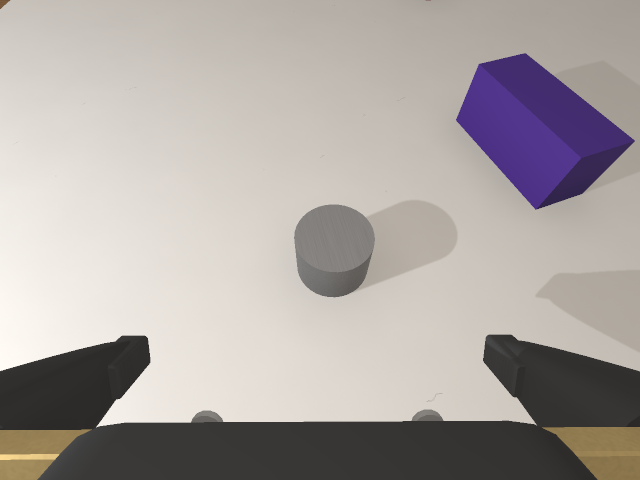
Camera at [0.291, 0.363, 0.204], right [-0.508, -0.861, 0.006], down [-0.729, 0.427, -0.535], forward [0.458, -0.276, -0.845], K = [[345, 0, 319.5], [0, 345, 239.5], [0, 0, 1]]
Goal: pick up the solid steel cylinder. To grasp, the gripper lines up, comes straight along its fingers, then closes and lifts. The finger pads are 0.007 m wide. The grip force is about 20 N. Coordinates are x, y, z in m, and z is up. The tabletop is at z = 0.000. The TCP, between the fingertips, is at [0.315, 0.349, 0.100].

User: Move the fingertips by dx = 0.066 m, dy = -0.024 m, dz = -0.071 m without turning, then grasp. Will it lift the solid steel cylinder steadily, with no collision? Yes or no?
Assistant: No

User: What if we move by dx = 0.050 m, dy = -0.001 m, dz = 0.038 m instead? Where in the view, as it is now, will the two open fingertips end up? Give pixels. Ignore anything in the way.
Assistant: [44, 150] and [408, 150]

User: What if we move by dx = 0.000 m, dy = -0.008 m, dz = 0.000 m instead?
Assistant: [176, 335] and [502, 334]

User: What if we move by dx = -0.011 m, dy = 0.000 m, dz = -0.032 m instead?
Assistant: [195, 399] and [469, 398]
